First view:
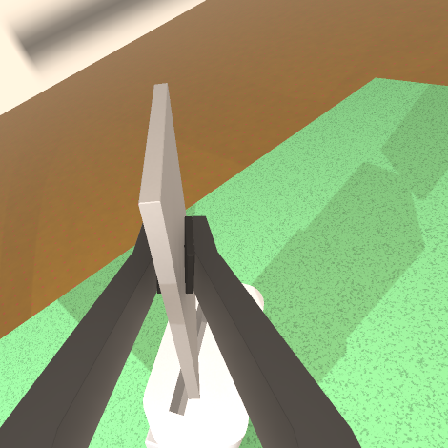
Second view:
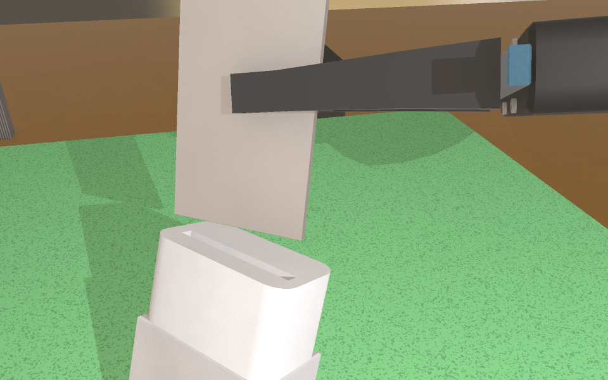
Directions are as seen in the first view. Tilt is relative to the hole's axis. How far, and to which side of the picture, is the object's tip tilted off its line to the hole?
6° to the right

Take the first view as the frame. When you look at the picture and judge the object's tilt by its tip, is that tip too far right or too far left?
The tip is too far right.

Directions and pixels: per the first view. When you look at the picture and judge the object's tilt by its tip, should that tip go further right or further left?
The tip should go further left.

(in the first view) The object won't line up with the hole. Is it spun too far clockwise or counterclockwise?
It's spun 16° too far counterclockwise.

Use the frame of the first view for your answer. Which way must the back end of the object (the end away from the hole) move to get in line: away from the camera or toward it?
Toward it

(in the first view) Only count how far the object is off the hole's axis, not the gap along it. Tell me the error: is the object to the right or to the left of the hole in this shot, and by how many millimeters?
To the left, 1 millimeter

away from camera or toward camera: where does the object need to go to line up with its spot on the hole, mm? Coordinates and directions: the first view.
toward camera, 1 mm

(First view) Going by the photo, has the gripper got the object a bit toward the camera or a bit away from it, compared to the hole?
A bit away from the camera, 1 mm.

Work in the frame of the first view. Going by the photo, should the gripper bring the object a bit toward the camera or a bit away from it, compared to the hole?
A bit toward the camera, 1 mm.
